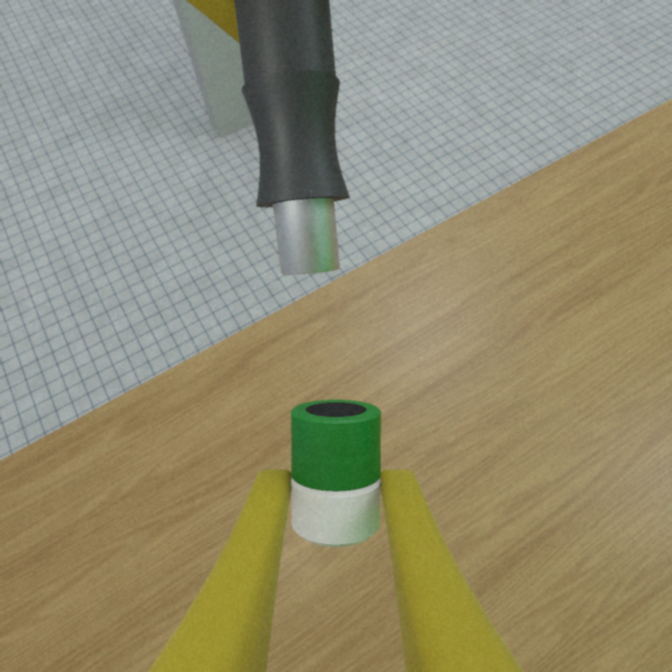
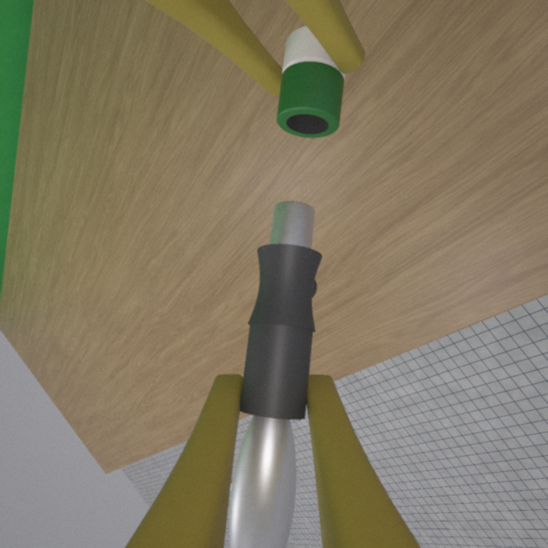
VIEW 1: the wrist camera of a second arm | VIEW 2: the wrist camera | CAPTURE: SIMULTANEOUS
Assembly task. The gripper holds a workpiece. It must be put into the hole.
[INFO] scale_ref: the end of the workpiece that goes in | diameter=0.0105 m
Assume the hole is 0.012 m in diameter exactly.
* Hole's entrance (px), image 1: (336, 409)
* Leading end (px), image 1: (310, 271)
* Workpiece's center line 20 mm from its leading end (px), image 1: (298, 152)
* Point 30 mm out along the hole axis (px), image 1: (336, 253)
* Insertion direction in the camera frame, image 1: [0.00, 1.00, 0.09]
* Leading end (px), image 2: (294, 209)
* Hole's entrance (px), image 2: (307, 124)
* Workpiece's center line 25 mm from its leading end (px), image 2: (283, 306)
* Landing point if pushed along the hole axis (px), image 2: (306, 109)
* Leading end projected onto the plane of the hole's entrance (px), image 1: (311, 418)

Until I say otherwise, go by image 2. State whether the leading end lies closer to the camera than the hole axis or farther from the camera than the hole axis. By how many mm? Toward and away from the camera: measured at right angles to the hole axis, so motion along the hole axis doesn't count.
8 mm closer

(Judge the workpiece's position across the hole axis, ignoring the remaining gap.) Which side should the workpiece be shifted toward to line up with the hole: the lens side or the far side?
the far side

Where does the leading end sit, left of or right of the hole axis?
Left

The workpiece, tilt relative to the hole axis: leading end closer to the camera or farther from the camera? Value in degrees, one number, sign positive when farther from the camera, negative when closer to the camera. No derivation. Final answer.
8

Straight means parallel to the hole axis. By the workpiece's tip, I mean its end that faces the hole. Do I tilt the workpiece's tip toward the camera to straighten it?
Yes.

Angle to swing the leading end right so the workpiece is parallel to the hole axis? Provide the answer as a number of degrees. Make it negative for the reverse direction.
1

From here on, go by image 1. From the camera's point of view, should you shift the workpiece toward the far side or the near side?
The far side

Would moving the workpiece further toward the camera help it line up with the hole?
No
